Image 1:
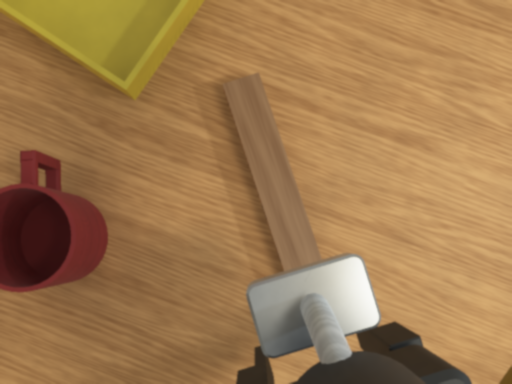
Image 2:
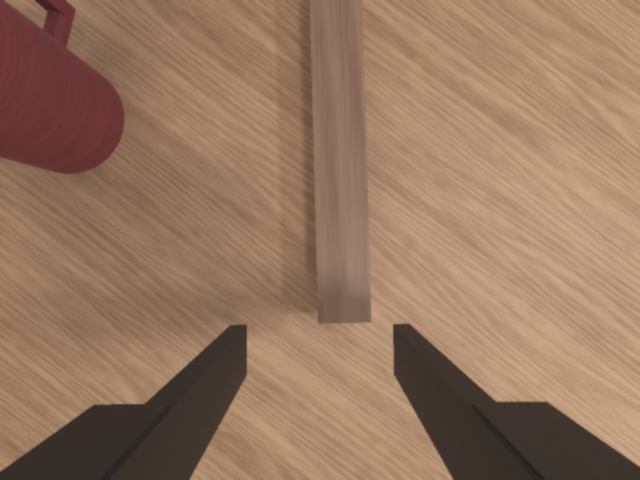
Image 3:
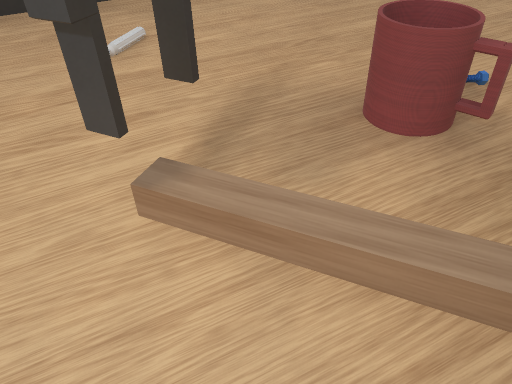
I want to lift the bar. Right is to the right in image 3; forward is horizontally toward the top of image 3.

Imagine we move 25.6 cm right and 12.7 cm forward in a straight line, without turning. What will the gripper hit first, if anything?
The mug
